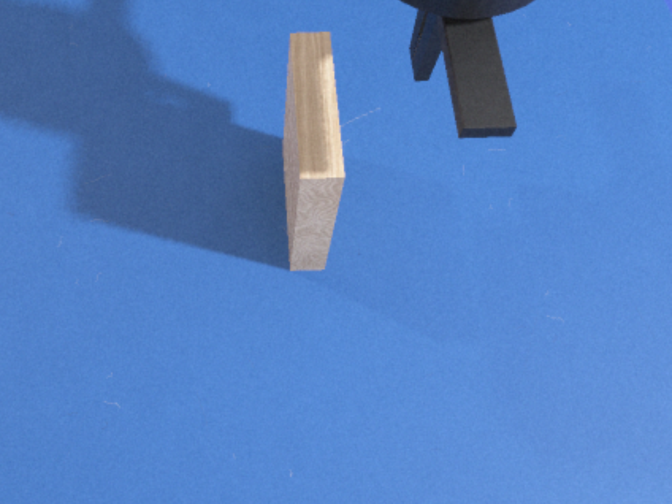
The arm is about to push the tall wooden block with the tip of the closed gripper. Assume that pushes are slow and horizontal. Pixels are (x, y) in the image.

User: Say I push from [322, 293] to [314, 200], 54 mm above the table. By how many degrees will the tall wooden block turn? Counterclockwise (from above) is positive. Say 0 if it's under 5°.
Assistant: 0
